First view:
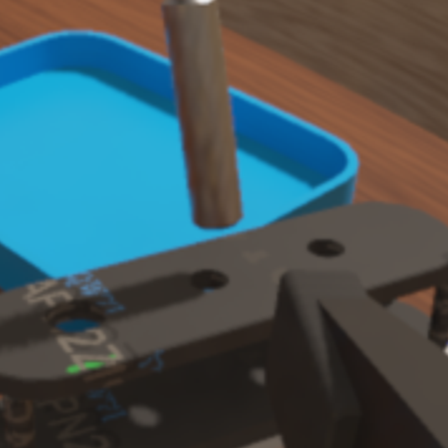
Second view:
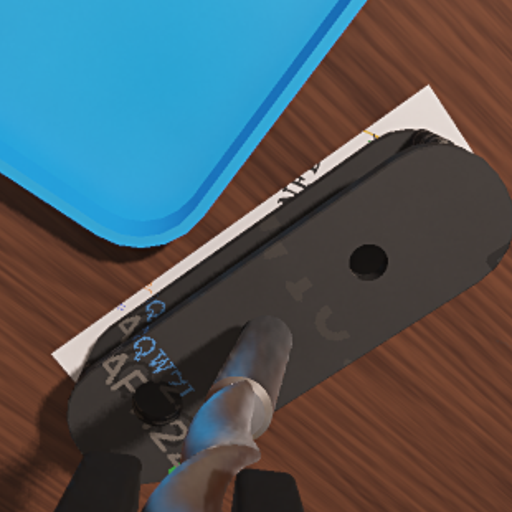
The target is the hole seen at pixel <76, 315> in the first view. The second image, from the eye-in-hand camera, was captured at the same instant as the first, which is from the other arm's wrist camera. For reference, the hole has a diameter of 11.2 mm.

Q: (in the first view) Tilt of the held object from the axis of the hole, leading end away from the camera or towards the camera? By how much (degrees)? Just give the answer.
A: towards, 9 degrees
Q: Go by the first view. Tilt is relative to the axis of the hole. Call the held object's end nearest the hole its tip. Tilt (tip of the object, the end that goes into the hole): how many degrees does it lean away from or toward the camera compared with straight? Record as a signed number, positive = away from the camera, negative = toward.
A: -9°
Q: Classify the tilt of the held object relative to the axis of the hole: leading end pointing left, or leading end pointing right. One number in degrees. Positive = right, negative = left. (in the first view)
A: 7
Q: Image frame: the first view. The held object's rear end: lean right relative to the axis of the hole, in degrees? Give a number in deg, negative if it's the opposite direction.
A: -7
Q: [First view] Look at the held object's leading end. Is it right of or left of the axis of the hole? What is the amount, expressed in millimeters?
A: right, 26 mm
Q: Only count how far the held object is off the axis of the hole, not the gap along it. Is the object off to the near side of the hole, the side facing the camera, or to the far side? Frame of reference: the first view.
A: far
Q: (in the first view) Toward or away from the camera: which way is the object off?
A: Away from the camera
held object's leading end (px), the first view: (218, 223)
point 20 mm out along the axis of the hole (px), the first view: (71, 215)
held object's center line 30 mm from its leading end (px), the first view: (197, 64)
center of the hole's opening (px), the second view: (157, 403)
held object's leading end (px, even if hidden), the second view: (267, 338)
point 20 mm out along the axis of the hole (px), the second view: (147, 450)
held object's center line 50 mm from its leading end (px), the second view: (229, 430)
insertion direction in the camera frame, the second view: [0.06, -0.29, 0.95]
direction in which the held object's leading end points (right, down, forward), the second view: [0.20, -0.16, 0.97]
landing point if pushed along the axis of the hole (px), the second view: (265, 320)
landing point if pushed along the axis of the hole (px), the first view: (217, 271)
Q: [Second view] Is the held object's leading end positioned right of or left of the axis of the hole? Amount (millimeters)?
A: right, 22 mm
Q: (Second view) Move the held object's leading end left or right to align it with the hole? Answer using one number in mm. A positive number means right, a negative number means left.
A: -22
